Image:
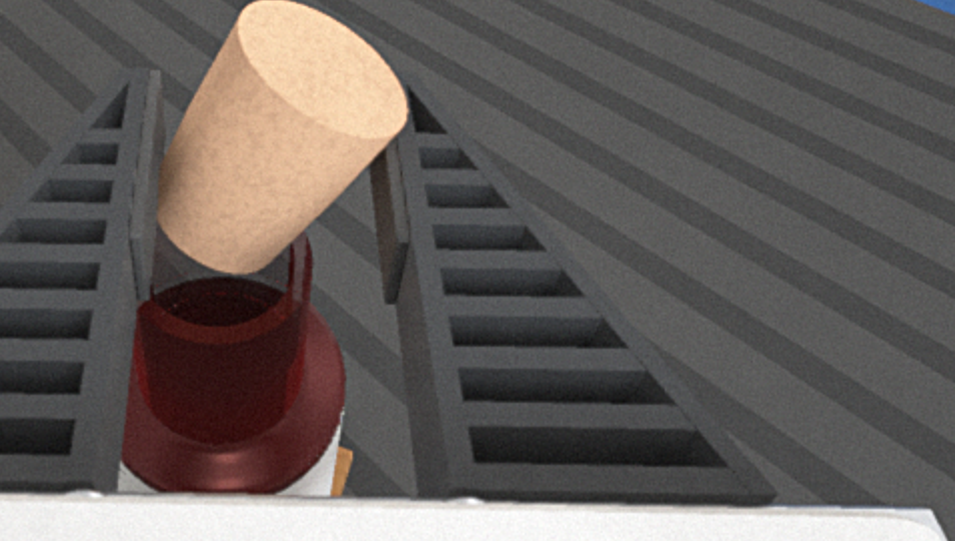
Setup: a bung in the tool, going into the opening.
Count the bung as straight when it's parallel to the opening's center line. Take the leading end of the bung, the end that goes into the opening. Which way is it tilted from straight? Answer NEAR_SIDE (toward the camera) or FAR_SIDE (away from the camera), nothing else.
NEAR_SIDE
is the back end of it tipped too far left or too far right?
right
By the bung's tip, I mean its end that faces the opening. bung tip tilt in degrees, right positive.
-28
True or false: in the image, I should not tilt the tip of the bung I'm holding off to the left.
True
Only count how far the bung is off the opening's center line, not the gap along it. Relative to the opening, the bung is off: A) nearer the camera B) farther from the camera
A
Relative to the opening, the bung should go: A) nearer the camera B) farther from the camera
B
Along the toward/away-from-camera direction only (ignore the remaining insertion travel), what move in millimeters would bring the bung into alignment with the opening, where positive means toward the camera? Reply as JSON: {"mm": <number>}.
{"mm": -1.0}
